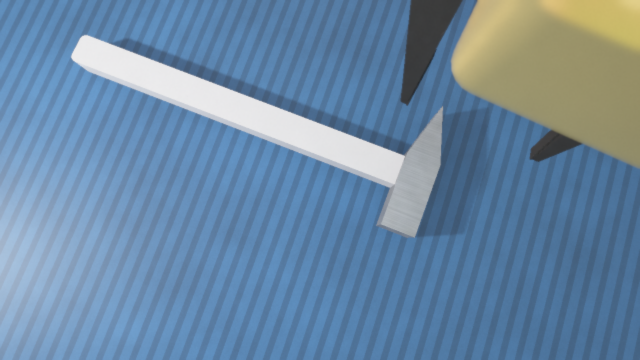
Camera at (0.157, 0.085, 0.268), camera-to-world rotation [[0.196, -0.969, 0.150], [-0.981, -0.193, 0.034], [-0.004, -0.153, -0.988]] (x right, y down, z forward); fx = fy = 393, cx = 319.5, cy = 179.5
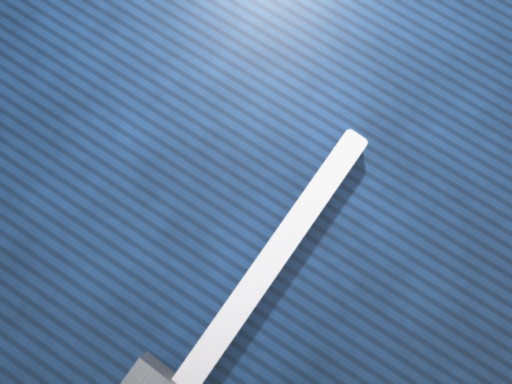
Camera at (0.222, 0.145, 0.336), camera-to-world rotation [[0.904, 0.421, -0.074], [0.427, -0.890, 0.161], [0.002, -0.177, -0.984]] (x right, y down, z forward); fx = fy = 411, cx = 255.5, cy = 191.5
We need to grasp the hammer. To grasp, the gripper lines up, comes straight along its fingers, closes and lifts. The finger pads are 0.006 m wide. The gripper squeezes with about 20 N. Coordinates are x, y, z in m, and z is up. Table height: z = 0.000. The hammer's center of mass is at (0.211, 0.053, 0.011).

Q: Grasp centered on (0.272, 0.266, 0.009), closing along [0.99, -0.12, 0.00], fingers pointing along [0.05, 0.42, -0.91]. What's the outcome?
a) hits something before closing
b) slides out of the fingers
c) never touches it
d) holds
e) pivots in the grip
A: a
